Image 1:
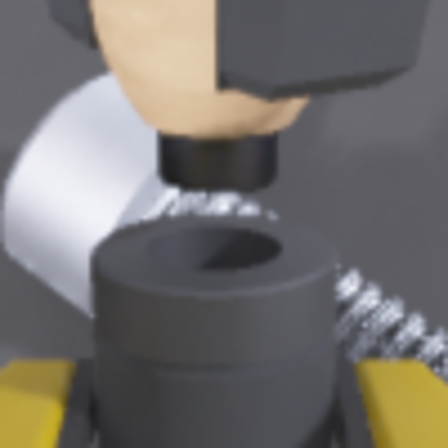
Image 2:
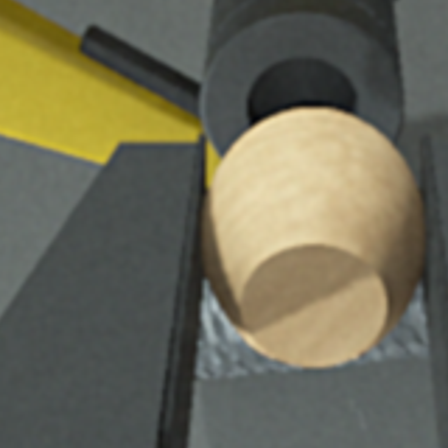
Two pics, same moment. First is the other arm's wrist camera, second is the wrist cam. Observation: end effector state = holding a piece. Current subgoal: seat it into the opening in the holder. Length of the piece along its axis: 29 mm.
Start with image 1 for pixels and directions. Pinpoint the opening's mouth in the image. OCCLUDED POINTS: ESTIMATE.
(214, 247)
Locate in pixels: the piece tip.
(217, 178)
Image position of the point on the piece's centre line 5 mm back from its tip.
(217, 121)
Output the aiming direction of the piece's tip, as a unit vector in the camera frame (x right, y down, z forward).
[0.01, 0.94, 0.34]
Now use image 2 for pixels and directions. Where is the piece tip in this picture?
(313, 143)
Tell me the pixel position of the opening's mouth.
(302, 108)
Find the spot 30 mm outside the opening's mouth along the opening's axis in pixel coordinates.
(301, 266)
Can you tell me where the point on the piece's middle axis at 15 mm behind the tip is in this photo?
(313, 221)
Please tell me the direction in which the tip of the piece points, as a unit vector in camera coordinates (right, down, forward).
[0.00, -0.40, 0.92]
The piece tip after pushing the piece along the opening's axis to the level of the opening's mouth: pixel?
(313, 117)
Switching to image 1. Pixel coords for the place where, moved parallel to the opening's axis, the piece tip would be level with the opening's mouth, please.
(217, 241)
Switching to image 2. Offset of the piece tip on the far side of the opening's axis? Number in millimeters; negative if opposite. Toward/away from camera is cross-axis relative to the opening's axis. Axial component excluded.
1.1
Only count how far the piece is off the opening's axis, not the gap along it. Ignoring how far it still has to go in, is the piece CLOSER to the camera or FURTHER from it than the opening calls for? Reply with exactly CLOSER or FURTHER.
FURTHER
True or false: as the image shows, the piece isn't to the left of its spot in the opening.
True
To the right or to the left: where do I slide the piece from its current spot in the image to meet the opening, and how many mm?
To the left, 1.1 mm
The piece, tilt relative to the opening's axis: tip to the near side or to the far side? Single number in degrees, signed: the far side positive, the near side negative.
0
